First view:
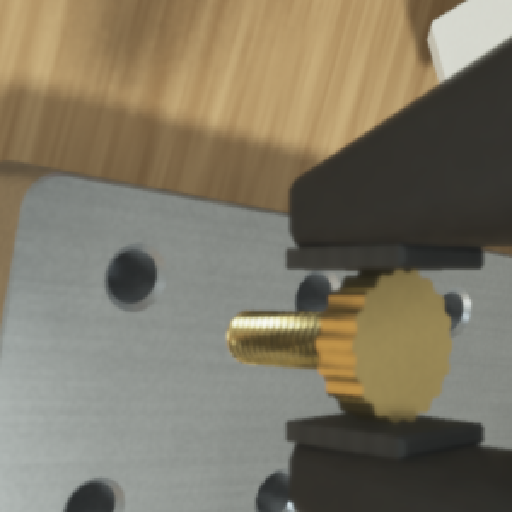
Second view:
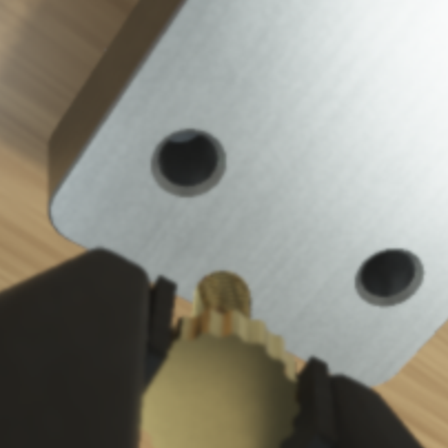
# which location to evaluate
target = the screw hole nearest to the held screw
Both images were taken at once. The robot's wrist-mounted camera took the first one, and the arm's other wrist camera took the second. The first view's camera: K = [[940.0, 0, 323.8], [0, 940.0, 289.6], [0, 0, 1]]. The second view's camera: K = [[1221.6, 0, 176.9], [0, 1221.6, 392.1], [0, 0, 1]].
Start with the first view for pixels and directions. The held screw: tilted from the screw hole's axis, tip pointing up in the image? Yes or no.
No
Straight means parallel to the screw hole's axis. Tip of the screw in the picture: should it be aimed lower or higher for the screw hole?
higher
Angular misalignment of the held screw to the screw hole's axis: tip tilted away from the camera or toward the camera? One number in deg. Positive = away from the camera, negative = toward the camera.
0
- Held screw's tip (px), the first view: (246,337)
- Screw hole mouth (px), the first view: (136,277)
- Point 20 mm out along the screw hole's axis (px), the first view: (222,310)
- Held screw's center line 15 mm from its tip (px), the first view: (345,342)
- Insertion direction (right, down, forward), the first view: [-0.64, -0.20, 0.74]
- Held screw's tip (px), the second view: (222,295)
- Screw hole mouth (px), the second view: (188,163)
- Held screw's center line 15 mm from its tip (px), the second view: (219,363)
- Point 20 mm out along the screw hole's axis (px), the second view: (205,253)
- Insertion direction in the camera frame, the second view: [-0.08, -0.62, 0.78]
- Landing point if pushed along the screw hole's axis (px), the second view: (198,173)
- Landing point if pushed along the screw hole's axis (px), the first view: (130,290)
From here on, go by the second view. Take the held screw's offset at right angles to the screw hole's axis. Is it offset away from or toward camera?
Away
